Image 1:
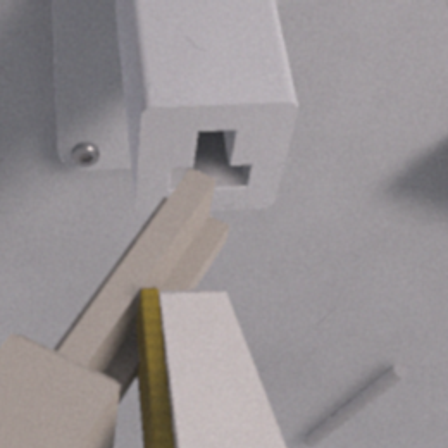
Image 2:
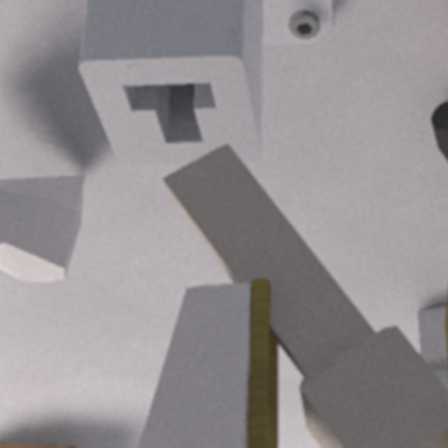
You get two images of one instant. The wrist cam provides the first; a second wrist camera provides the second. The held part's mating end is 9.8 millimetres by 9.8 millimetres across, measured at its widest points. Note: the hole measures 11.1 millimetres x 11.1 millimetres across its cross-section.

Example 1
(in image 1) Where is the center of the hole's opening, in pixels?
(212, 161)
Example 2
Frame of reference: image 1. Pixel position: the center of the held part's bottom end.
(200, 197)
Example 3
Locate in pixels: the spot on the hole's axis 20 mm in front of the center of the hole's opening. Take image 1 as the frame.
(230, 278)
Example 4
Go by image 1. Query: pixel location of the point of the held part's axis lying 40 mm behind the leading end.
(42, 424)
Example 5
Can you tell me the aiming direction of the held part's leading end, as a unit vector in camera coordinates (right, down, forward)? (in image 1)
[0.50, -0.74, 0.46]
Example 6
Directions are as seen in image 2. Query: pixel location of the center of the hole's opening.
(176, 114)
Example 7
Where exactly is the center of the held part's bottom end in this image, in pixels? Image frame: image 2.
(199, 180)
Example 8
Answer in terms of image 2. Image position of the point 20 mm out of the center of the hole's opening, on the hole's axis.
(169, 239)
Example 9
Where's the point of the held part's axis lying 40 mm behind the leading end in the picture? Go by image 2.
(372, 409)
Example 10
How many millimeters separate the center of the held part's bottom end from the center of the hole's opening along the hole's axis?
8.9 mm
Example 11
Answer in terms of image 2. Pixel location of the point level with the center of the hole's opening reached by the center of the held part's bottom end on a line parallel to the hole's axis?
(201, 127)
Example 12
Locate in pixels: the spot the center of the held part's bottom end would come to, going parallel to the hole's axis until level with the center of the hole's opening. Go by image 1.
(193, 147)
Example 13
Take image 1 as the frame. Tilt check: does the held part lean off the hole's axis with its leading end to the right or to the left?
right
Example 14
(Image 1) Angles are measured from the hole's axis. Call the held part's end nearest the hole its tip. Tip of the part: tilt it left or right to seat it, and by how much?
Left by 31.3°
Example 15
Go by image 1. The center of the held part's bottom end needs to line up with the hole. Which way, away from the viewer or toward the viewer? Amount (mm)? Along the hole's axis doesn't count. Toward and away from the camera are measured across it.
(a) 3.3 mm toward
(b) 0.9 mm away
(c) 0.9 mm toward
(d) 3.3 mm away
d
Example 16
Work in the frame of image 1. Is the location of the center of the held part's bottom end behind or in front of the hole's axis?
in front
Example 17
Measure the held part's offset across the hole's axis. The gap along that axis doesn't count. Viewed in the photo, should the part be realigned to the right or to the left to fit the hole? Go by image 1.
Right
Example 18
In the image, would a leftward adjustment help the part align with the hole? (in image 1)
No
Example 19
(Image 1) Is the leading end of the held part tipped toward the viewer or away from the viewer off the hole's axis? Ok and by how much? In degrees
away, 10.6°
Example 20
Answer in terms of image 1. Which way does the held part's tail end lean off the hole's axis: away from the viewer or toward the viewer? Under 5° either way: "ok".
toward
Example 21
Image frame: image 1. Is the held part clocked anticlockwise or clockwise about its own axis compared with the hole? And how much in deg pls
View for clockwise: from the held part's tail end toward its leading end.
clockwise, 0.7°
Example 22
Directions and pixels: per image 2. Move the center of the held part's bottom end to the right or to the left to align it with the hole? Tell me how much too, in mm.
left, 3.4 mm
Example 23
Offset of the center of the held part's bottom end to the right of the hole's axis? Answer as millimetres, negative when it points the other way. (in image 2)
+3.4
